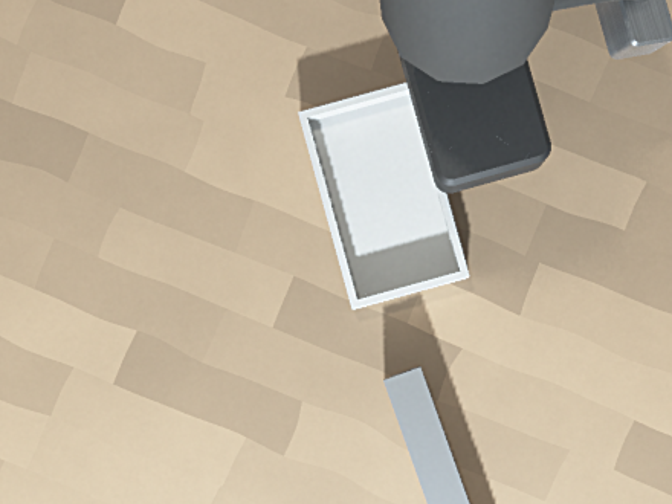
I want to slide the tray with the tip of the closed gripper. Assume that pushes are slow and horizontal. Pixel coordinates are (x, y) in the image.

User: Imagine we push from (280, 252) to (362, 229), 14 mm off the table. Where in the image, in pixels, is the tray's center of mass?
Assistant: (383, 196)

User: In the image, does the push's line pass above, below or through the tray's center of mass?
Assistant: Below it

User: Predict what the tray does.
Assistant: It slides, and turns counterclockwise by about 10° (seen from above).
